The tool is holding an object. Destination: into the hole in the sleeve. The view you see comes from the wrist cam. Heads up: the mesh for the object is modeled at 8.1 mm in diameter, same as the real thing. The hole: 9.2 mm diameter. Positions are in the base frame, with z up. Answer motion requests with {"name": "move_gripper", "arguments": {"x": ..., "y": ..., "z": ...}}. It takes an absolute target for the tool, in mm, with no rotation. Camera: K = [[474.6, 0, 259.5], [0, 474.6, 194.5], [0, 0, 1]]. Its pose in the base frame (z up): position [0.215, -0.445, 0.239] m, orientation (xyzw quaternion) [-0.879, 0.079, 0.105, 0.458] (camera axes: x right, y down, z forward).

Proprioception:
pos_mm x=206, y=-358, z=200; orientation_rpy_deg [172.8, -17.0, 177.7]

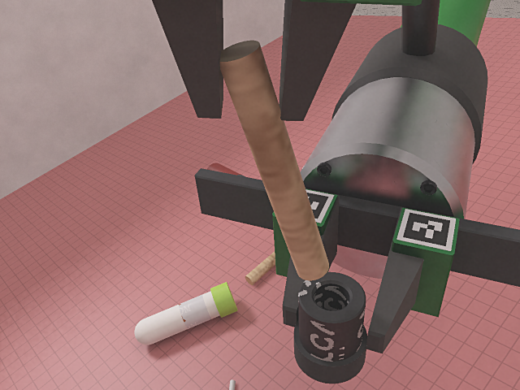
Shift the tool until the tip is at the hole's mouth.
{"name": "move_gripper", "arguments": {"x": 209, "y": -358, "z": 189}}
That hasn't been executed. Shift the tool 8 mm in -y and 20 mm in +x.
{"name": "move_gripper", "arguments": {"x": 226, "y": -366, "z": 200}}
